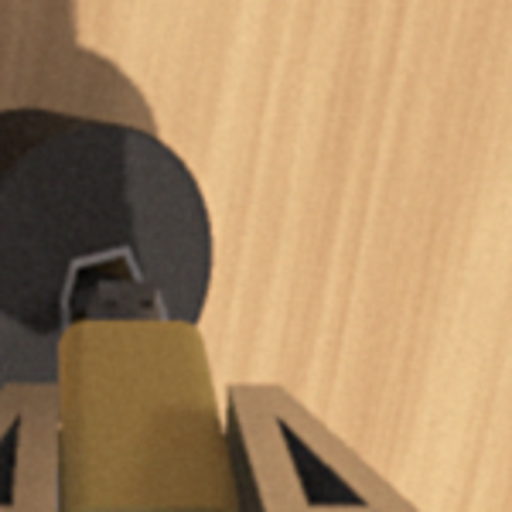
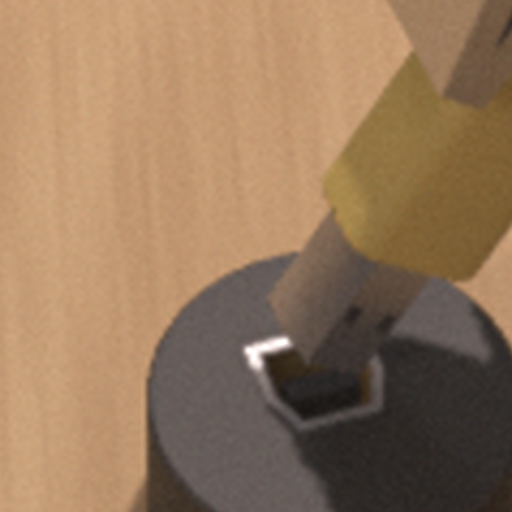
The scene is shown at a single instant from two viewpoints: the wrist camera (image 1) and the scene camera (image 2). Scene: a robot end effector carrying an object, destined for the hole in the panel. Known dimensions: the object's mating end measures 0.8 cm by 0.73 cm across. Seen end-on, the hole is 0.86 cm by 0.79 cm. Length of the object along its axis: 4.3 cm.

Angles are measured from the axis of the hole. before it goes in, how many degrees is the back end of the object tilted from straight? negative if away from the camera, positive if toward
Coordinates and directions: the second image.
-20°

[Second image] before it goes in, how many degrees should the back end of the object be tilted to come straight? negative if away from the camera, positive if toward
+20°

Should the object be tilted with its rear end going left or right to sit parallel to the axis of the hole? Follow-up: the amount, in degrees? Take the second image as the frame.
28 degrees left

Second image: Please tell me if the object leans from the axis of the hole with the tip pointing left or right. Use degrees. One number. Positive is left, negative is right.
28
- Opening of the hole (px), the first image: x=103, y=297
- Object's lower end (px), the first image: x=125, y=314
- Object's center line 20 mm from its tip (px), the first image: x=135, y=408
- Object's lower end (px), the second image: x=318, y=339
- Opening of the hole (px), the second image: x=321, y=376
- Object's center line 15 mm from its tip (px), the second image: x=414, y=205
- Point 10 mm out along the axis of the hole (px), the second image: x=326, y=301
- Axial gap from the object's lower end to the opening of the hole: 3.8 mm
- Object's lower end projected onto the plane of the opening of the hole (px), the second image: x=316, y=368
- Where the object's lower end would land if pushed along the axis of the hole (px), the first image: x=104, y=305
